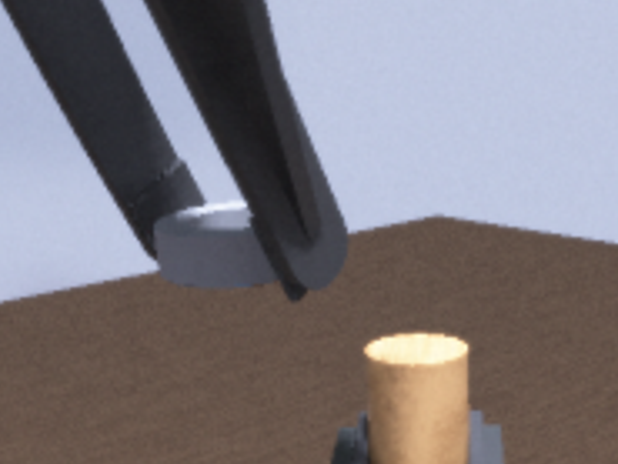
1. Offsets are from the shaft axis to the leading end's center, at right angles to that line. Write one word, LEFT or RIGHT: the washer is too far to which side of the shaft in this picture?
LEFT
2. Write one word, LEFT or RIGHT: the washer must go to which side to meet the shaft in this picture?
RIGHT
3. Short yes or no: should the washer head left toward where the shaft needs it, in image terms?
No
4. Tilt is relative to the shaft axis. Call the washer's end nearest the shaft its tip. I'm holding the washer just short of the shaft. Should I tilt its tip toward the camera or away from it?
Toward the camera.
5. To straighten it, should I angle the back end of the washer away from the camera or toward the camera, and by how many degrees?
Away from the camera, 2 degrees
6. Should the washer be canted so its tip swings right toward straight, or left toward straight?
Left
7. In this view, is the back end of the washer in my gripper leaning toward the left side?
Yes
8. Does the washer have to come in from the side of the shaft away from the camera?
Yes
